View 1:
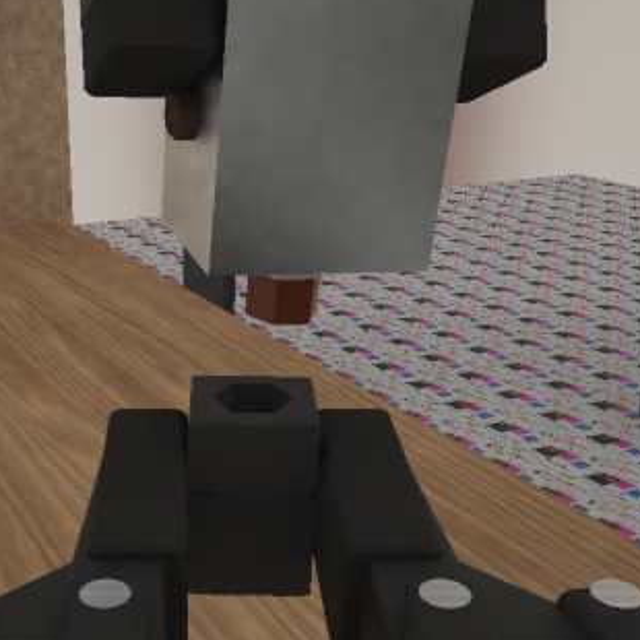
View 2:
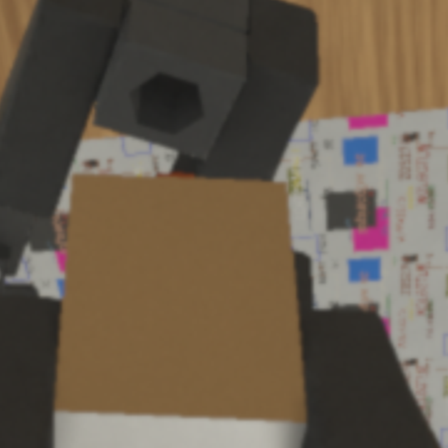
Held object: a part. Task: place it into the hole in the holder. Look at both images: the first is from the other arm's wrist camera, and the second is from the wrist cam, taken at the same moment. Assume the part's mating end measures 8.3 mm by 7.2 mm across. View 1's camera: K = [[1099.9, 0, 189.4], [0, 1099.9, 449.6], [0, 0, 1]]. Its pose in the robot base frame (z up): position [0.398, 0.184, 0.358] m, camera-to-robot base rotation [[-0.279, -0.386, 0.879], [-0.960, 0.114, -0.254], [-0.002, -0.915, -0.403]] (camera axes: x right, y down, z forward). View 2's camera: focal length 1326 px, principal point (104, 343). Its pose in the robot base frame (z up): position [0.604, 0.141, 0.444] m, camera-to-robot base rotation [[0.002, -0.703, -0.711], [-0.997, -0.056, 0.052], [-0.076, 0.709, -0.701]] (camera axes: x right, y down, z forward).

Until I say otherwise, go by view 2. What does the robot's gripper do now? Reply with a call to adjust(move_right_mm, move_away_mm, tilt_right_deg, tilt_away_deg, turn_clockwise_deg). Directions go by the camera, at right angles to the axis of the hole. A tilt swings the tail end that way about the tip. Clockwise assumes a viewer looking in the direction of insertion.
adjust(-1.6, -3.9, -3, -1, 16)
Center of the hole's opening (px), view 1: (253, 397)
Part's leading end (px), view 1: (280, 313)
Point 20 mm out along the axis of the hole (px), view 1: (257, 230)
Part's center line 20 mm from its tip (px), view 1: (300, 127)
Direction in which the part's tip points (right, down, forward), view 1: [-0.06, 0.89, 0.46]
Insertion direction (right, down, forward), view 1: [0.00, 0.89, 0.46]
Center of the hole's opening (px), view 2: (167, 104)
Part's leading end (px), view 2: (172, 195)
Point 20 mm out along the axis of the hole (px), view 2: (156, 218)
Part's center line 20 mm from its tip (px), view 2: (172, 324)
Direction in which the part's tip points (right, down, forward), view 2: [0.03, -0.76, 0.64]
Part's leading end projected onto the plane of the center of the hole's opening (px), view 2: (178, 130)
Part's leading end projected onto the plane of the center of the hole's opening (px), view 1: (276, 409)
